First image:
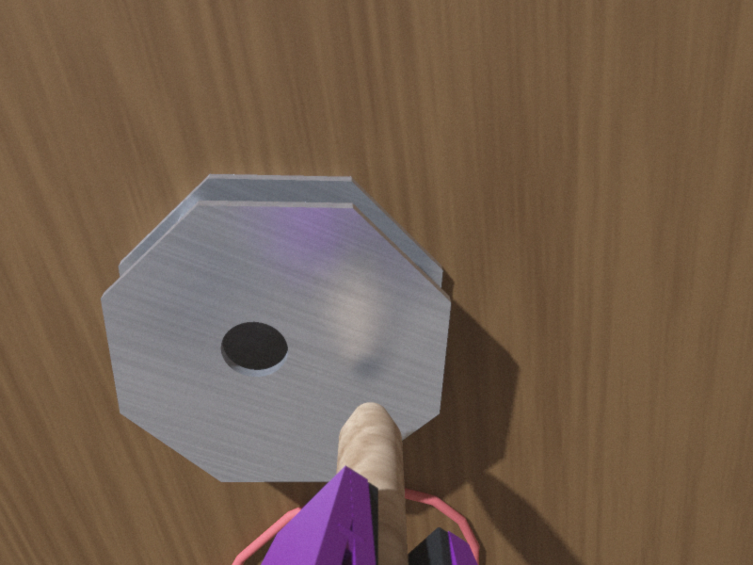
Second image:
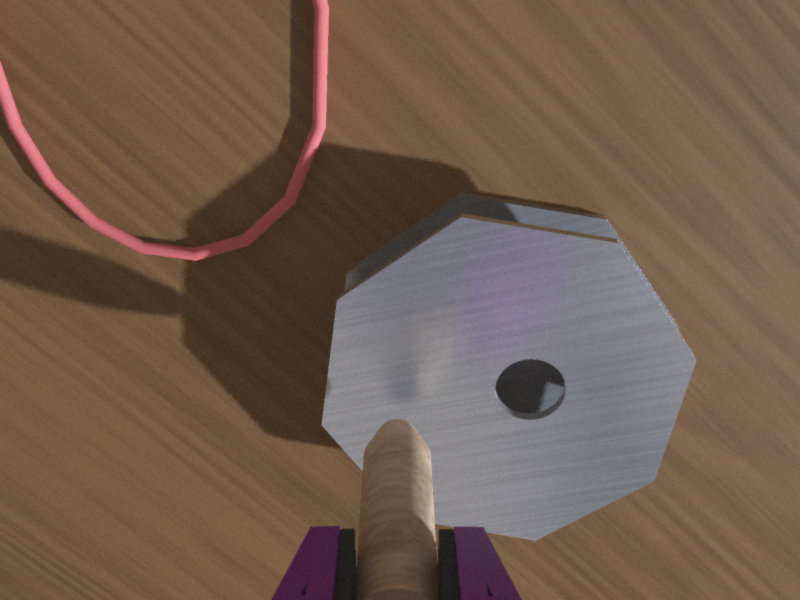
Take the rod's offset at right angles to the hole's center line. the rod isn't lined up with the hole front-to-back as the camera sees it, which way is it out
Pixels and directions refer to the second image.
back, away from the camera
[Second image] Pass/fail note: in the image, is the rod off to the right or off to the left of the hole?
Off to the left
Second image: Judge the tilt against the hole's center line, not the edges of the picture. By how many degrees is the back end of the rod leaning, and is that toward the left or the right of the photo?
4°, toward the right.
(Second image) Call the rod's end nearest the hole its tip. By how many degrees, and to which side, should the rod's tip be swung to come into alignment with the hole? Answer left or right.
4 degrees, right
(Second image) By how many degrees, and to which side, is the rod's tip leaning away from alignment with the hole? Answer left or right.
4 degrees, left
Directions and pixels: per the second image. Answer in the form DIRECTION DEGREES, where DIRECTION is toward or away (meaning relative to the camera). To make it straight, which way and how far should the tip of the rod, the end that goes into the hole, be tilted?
away 2
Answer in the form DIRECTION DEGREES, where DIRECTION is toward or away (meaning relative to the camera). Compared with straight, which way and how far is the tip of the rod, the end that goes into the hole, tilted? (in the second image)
toward 2
